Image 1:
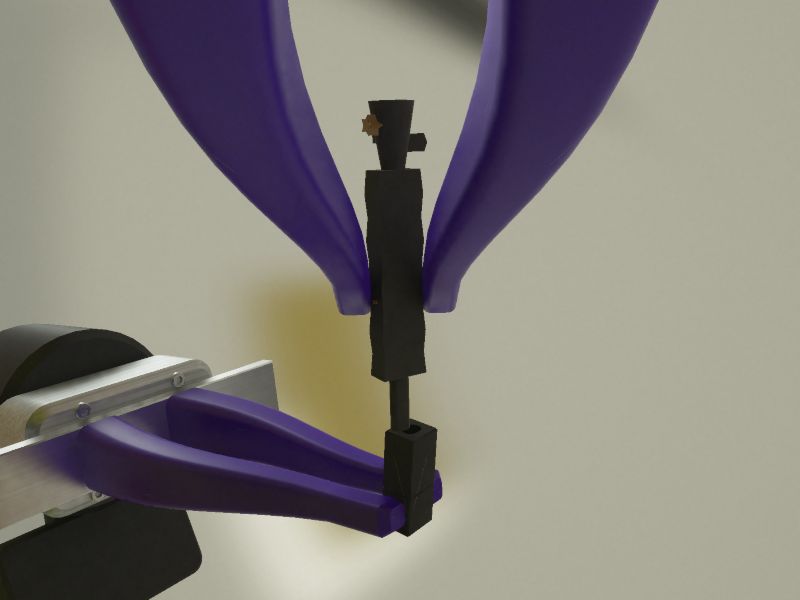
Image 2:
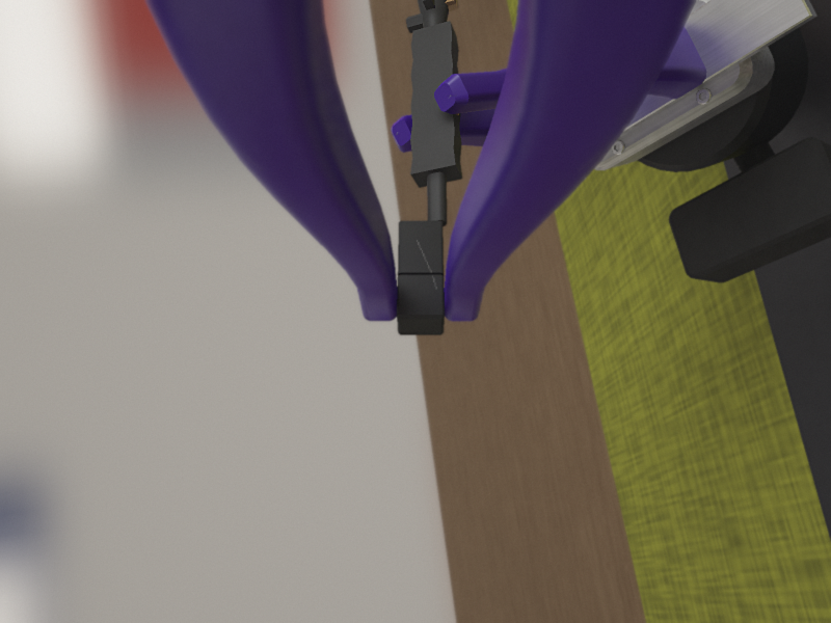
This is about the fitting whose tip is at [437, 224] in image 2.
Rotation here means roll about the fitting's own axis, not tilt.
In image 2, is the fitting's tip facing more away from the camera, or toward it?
toward

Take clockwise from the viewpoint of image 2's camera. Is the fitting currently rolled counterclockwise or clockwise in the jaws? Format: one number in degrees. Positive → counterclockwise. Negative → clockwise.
-32
